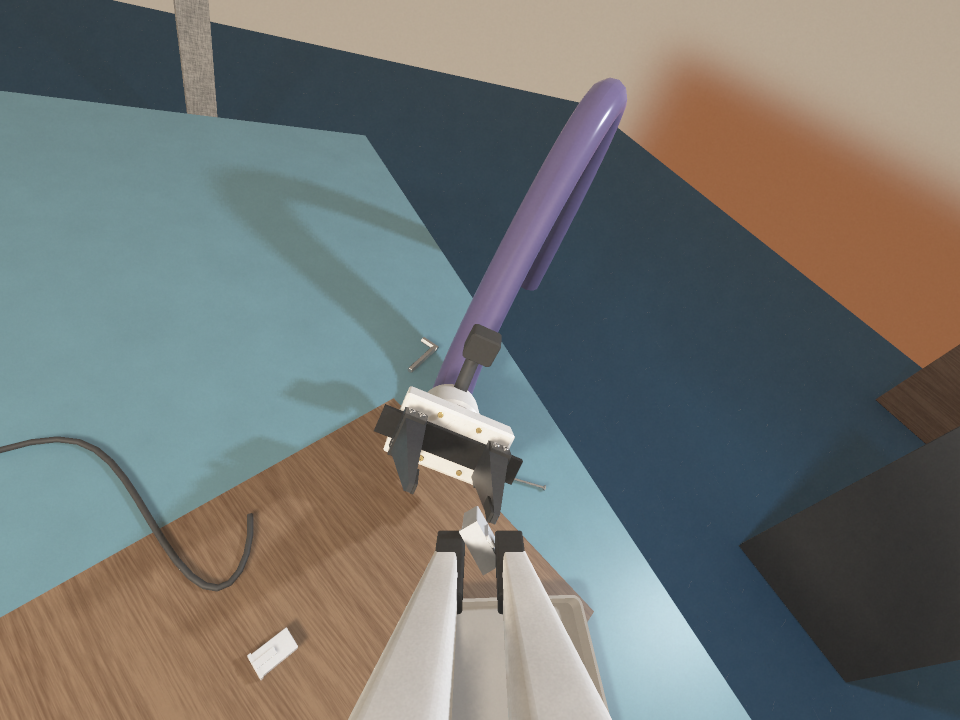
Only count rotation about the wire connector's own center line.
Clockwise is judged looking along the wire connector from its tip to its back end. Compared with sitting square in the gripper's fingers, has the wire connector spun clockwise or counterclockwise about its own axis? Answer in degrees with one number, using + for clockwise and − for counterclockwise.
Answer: 30
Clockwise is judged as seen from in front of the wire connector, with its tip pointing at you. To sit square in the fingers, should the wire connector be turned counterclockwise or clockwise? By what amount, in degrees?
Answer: counterclockwise, 30°
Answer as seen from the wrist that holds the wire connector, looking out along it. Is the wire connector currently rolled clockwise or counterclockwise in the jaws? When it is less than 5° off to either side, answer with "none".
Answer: counterclockwise
